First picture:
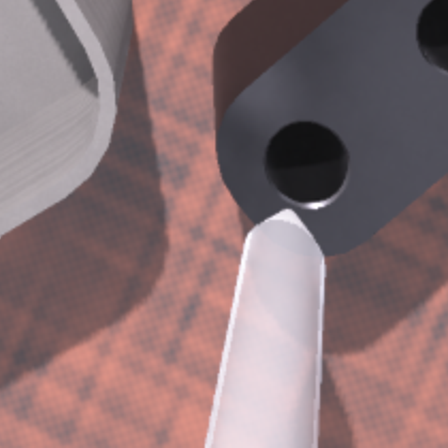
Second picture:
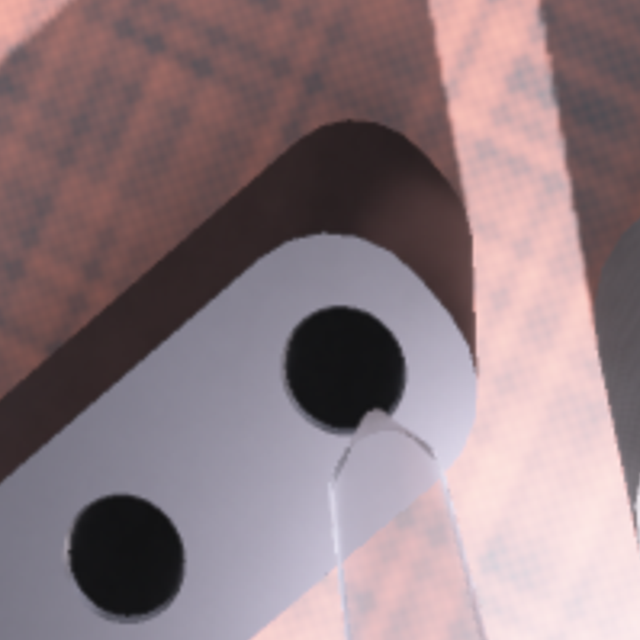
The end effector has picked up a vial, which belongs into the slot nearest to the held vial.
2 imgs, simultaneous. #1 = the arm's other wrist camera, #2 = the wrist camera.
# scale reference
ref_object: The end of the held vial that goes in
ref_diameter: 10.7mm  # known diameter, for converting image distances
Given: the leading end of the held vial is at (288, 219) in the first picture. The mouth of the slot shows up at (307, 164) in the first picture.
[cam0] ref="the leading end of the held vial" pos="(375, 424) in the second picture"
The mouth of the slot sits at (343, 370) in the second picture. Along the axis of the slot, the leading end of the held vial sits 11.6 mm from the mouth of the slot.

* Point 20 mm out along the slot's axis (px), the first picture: (327, 246)
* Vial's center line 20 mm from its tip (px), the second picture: (404, 580)
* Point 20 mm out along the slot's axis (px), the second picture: (324, 498)
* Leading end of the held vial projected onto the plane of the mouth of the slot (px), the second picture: (382, 356)
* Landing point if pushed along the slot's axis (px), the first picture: (280, 173)

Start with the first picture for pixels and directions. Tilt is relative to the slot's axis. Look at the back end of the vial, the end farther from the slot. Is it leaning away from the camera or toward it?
Toward it

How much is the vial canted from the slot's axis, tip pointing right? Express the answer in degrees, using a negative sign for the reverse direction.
10

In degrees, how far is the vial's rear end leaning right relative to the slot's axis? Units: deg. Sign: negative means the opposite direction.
-10

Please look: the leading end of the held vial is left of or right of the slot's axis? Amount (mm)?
Left, 4 mm

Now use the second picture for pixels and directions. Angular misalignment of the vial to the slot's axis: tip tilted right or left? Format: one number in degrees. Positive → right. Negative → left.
-10

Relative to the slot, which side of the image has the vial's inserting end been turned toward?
Left
